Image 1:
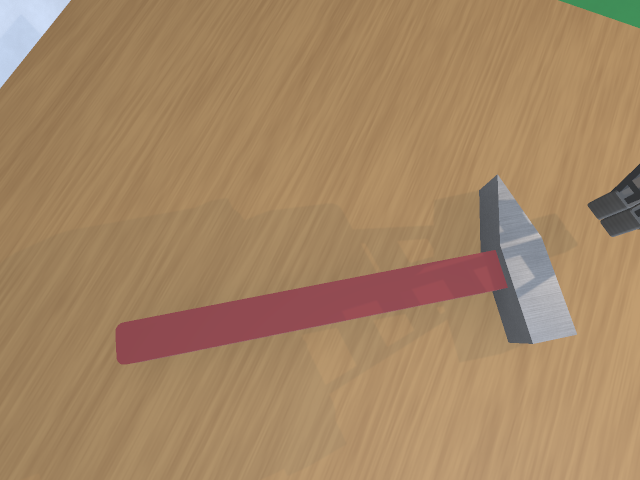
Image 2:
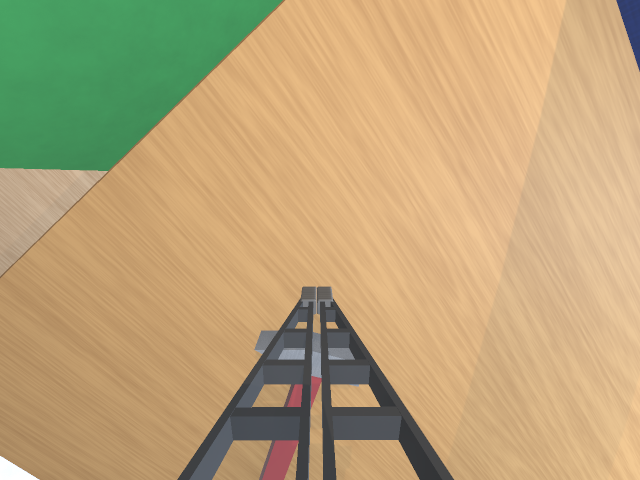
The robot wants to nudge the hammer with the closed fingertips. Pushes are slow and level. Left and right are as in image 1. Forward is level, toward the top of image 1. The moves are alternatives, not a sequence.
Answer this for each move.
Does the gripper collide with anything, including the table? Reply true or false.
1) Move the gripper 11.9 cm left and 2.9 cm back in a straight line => true
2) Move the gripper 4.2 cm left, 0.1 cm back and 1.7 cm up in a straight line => false
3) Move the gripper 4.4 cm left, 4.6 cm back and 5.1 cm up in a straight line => false
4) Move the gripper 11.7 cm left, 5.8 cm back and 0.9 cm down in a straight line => true
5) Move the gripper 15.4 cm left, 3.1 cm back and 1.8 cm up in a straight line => true
